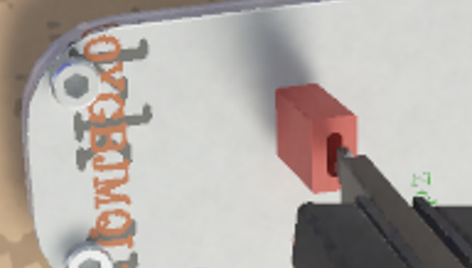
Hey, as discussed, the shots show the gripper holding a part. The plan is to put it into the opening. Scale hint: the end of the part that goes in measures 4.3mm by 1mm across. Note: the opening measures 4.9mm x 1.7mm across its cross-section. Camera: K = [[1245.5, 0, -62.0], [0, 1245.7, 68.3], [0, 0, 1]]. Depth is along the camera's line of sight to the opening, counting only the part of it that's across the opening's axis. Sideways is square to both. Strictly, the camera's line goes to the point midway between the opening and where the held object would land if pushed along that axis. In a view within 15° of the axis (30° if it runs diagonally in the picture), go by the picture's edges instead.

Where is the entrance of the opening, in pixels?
(334, 154)

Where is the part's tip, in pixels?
(339, 160)

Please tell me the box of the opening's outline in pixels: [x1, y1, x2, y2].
[326, 132, 342, 177]

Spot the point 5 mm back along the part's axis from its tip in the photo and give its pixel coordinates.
(355, 182)

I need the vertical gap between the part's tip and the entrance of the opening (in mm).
1.4

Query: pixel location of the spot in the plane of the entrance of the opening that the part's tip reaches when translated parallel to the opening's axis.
(334, 155)

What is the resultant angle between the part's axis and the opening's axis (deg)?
6
